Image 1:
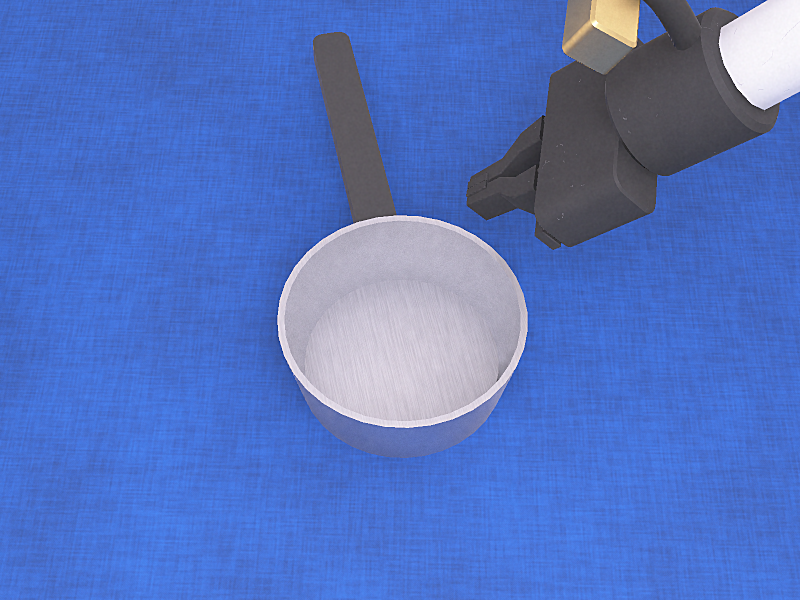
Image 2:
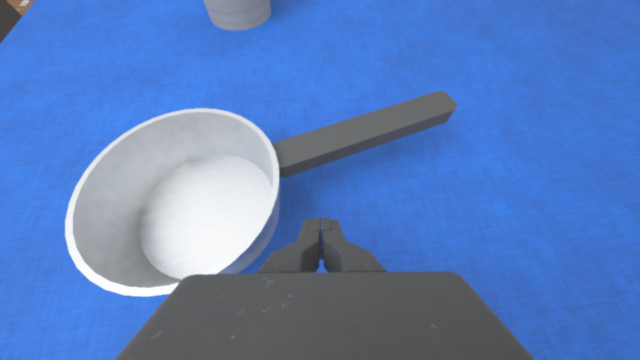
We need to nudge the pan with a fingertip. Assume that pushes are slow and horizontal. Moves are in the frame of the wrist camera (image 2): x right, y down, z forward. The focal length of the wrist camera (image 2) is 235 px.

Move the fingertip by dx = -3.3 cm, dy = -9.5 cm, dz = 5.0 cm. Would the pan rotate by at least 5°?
Yes.

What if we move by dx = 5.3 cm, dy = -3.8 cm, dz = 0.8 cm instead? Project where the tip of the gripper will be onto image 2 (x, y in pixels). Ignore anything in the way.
(404, 170)

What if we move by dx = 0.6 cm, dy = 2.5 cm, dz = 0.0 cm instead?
(330, 273)

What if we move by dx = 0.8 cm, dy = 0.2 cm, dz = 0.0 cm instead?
(334, 236)

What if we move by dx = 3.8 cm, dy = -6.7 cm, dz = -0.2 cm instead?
(385, 119)
